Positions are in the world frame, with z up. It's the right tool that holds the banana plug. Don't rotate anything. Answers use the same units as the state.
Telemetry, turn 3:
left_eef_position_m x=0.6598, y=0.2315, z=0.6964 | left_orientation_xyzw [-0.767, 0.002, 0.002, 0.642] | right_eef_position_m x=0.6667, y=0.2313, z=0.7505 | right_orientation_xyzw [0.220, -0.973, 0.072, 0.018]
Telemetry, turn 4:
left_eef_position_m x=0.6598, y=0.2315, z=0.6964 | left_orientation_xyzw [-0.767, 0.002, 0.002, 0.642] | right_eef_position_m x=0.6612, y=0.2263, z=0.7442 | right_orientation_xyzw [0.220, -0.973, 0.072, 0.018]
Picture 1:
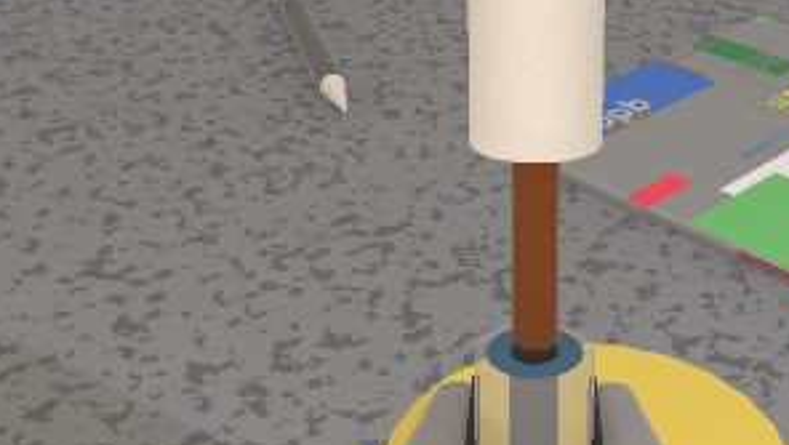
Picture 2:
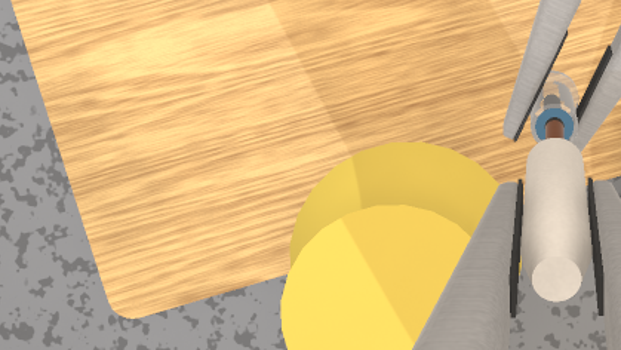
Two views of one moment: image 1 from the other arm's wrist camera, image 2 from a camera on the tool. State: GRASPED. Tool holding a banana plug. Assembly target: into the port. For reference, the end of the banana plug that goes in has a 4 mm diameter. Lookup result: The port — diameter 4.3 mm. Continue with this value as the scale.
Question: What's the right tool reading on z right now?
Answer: 0.7442 m
